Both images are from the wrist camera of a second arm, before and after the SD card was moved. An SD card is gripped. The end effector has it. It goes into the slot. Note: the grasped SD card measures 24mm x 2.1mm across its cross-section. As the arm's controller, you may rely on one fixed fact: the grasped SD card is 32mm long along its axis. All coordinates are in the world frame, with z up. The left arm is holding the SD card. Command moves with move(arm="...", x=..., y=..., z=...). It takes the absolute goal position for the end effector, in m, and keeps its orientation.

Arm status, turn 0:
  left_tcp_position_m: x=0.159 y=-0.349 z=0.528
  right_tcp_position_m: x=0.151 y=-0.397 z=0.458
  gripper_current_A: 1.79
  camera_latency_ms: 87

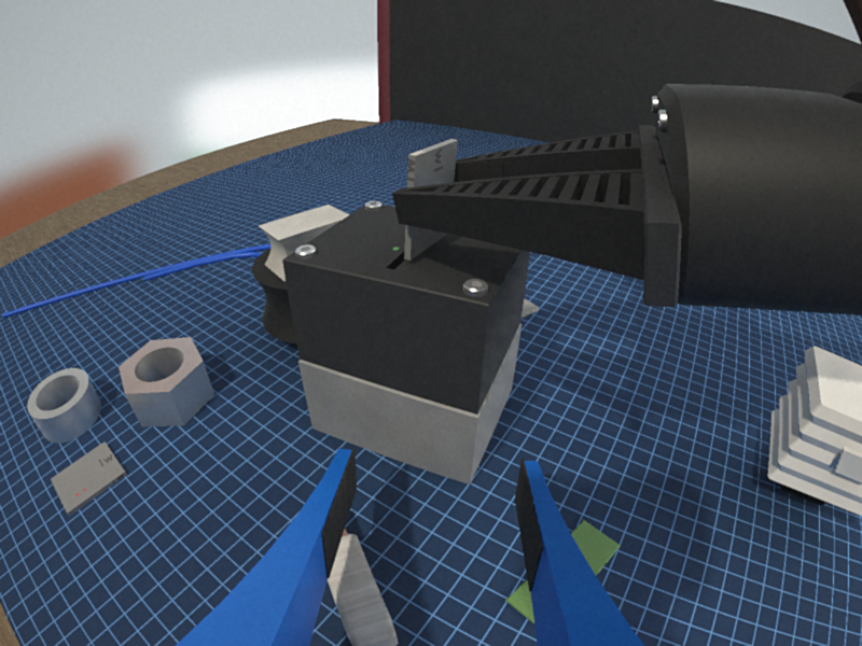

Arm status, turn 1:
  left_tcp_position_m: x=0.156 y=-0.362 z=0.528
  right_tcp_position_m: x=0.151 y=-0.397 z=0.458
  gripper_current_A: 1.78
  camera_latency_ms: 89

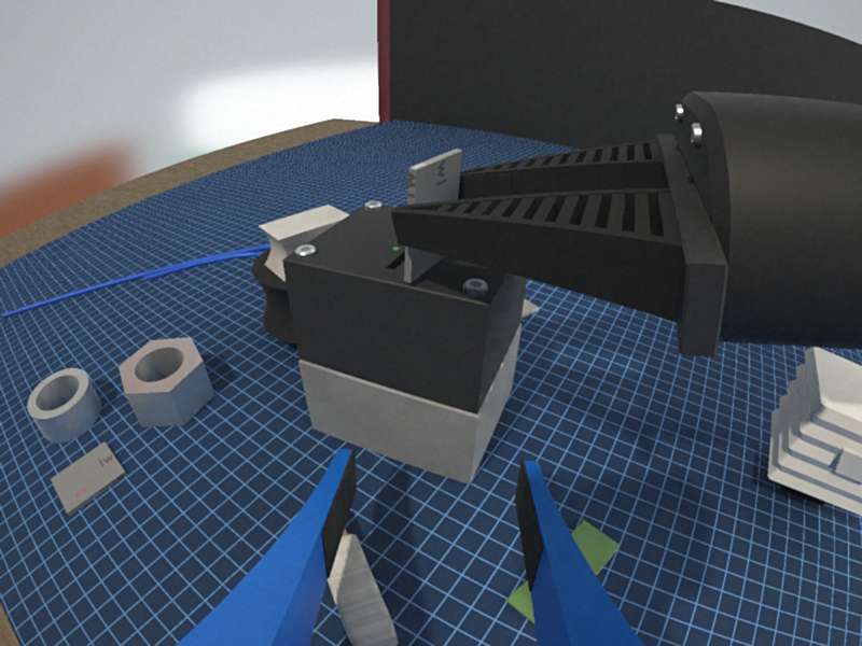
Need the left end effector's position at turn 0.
x=0.159 y=-0.349 z=0.528
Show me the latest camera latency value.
89 ms
